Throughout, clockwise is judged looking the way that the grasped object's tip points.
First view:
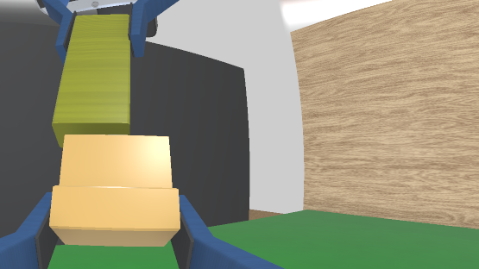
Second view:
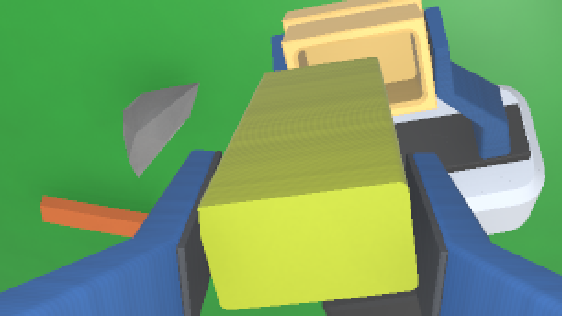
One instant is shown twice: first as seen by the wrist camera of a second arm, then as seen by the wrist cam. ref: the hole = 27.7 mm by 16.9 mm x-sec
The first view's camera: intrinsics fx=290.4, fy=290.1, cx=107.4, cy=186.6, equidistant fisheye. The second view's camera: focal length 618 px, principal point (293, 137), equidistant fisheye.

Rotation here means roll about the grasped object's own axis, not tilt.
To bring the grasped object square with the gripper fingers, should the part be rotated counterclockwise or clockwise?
Clockwise
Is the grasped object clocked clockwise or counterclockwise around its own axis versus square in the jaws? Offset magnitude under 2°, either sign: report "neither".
Counterclockwise
